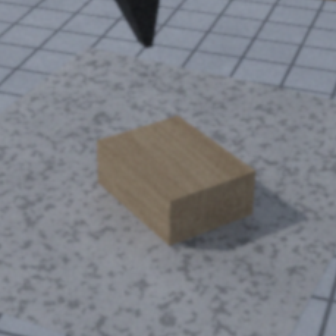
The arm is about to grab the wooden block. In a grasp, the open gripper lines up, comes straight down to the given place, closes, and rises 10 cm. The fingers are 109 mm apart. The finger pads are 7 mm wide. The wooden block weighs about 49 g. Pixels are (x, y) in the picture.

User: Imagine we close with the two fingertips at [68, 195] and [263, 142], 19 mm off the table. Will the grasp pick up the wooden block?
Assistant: Yes.
